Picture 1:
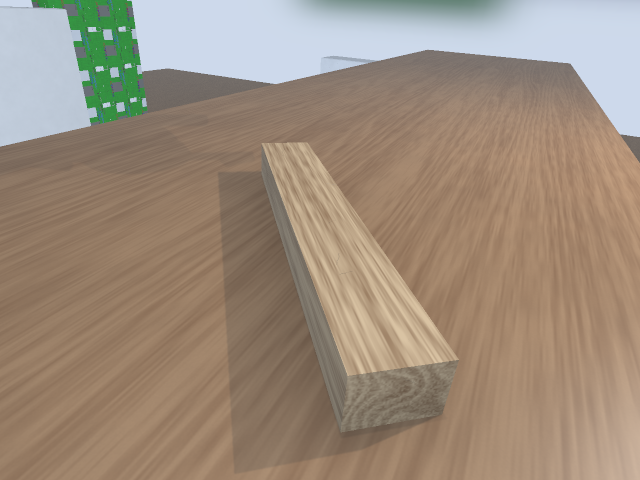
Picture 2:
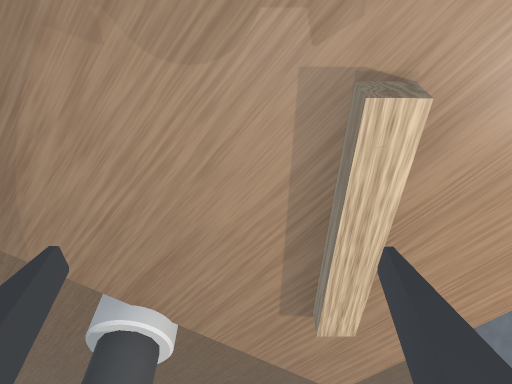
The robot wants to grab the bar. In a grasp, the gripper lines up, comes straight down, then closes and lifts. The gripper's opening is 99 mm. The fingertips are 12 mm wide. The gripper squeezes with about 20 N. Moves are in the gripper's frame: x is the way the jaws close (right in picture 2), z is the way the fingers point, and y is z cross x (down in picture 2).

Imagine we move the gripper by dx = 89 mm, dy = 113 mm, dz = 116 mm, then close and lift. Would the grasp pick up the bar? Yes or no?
Yes

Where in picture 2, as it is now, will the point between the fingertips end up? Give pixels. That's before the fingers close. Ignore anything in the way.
[356, 244]

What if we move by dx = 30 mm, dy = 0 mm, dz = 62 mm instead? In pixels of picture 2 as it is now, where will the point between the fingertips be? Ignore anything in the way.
[297, 155]

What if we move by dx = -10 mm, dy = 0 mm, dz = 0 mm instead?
[189, 257]

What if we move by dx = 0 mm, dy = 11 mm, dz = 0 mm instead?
[224, 279]

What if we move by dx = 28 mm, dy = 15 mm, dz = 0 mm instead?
[308, 288]
